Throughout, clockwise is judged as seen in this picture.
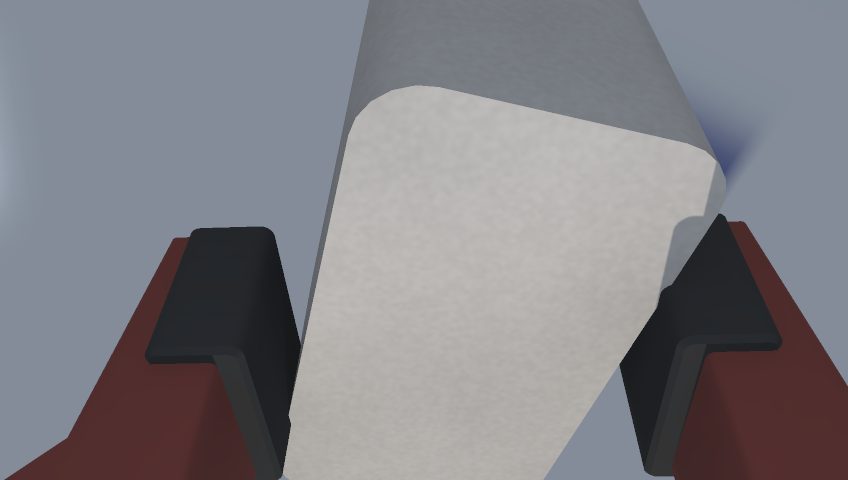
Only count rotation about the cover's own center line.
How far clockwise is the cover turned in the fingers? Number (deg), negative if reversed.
16.7
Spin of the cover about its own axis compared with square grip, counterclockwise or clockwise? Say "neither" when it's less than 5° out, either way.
Clockwise
